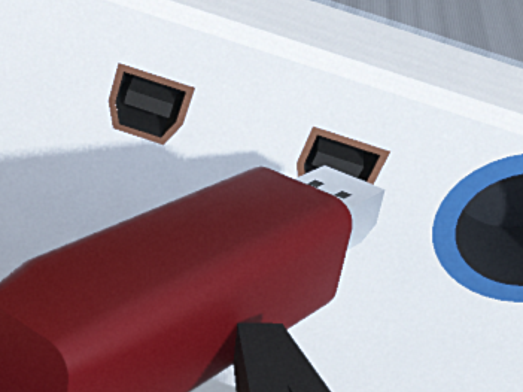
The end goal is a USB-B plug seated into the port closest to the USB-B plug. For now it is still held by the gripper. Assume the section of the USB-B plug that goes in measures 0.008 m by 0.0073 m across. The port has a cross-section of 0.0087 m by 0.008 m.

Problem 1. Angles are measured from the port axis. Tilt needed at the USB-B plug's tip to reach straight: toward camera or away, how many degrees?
Toward, 15°
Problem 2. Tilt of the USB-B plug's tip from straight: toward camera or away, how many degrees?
Away, 15°
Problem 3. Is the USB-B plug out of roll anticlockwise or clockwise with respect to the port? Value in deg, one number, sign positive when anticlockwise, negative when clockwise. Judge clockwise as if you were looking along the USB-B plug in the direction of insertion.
13
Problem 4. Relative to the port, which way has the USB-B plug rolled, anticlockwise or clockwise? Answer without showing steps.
Anticlockwise
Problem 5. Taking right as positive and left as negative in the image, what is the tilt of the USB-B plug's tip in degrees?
29°
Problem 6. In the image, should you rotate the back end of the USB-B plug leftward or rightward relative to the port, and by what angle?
Rightward, 29°
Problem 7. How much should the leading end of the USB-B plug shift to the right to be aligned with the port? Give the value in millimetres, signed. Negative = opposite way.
-1.6
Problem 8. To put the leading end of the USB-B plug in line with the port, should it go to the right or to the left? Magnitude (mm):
Left, 1.6 mm
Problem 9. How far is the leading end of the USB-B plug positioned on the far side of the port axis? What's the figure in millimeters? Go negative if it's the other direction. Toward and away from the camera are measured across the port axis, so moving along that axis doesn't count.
-4.5
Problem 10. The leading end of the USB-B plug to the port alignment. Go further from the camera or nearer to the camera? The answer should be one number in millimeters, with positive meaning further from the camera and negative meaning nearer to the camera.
4.5
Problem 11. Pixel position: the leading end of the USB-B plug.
[348, 205]
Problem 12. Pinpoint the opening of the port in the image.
[337, 168]
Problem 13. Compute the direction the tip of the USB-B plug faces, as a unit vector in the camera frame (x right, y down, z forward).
[0.69, -0.29, 0.67]
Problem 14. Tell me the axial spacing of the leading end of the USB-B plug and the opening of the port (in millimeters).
15.1 mm
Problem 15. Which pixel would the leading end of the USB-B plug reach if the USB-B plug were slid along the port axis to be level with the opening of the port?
[350, 139]
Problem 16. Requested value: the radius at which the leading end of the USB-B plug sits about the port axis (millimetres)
4.7 mm
